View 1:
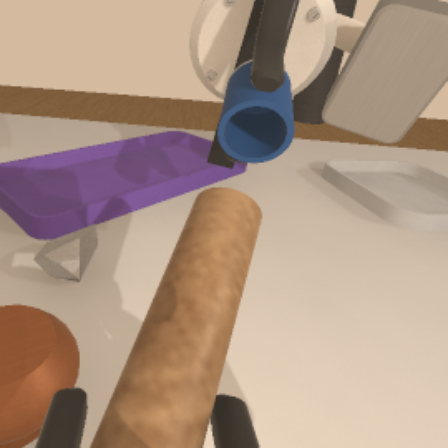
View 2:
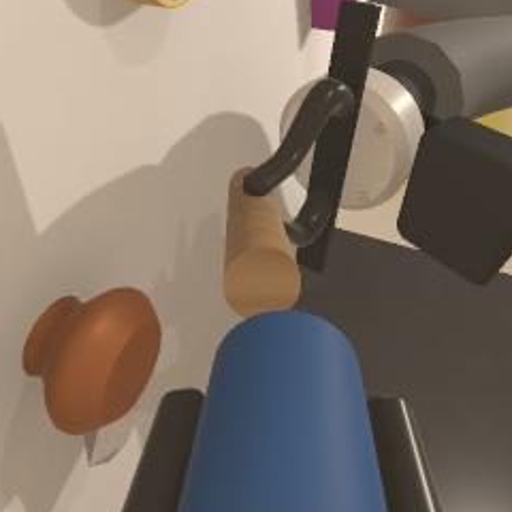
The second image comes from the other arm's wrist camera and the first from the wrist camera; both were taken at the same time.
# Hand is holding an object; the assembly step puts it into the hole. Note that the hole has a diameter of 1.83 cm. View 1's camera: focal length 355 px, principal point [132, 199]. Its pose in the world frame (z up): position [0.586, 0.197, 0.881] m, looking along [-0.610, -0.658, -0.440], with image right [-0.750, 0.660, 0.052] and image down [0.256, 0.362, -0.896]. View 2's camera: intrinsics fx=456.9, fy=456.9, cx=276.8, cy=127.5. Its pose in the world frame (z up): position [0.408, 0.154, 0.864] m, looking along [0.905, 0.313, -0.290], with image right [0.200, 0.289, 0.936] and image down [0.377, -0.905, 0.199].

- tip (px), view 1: [227, 211]
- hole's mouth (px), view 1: [254, 133]
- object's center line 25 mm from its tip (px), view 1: [198, 294]
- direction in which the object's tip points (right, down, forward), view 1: [0.40, -0.70, 0.59]
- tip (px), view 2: [262, 284]
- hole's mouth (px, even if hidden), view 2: [285, 374]
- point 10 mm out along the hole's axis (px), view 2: [286, 331]
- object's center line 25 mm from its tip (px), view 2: [256, 244]
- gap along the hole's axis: 31.2 mm
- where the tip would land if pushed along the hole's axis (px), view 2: [249, 397]
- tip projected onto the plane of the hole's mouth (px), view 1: [235, 144]

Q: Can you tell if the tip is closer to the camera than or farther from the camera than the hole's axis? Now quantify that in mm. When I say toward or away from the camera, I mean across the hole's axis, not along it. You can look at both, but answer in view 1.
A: 4.5 mm farther

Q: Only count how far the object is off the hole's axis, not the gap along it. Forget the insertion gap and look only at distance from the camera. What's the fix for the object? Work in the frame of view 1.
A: Move it toward the camera.

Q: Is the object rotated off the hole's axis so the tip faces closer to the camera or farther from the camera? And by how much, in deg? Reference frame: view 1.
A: 5 degrees closer

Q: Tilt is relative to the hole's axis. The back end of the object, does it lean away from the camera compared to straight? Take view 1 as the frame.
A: Yes

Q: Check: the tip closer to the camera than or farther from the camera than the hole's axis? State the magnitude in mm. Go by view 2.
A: 4.5 mm farther

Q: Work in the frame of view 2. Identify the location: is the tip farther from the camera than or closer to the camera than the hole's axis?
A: farther
